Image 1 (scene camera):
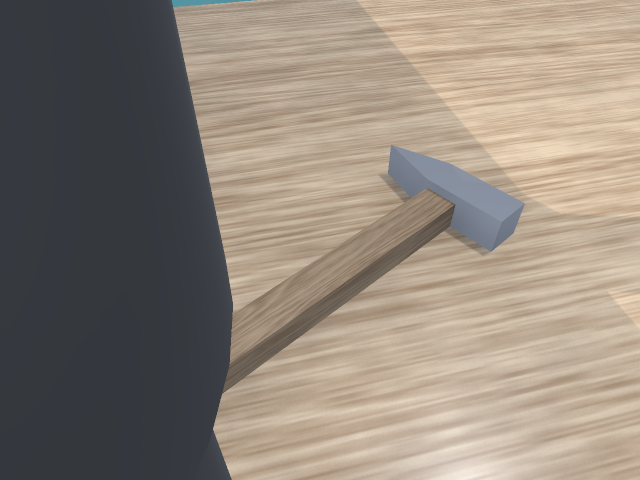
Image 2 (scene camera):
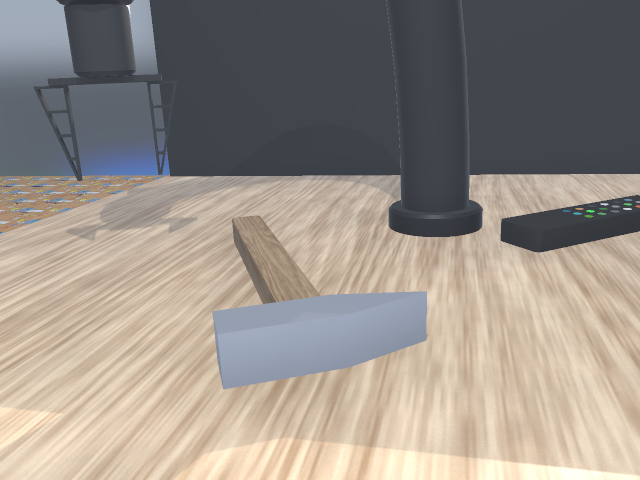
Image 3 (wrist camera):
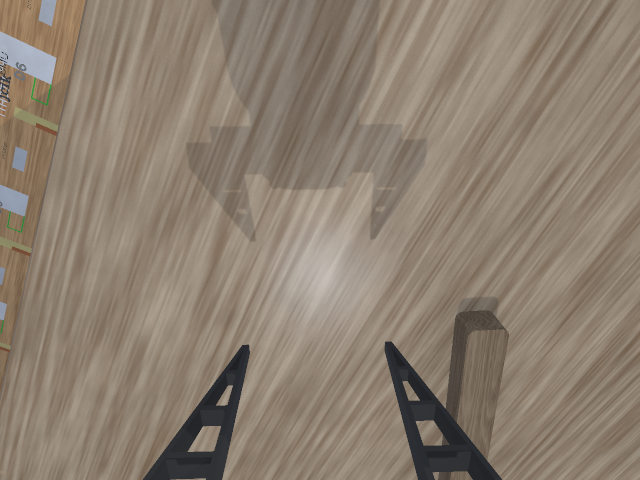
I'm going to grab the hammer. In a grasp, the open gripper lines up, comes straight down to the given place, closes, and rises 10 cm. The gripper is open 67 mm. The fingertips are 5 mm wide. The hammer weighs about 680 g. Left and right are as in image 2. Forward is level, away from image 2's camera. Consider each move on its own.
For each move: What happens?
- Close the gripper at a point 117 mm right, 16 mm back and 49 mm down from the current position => It swings in the fingers, since they grip too far from its center of mass.
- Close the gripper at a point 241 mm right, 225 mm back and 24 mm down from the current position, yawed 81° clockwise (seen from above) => The fingers miss it, and close on air.
